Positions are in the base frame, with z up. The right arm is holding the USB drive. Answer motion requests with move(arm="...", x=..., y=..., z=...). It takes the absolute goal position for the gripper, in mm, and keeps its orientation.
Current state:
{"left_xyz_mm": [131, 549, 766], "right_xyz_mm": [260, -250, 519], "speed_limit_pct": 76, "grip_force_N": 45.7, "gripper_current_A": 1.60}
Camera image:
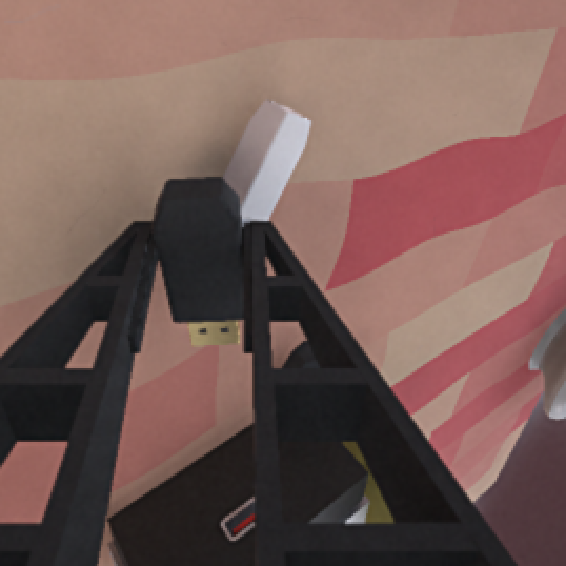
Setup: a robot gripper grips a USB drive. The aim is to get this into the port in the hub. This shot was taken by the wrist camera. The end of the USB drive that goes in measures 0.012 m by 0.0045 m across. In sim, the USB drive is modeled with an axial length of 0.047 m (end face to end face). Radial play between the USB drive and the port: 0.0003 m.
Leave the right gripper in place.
move(arm="right", x=260, y=-250, z=519)
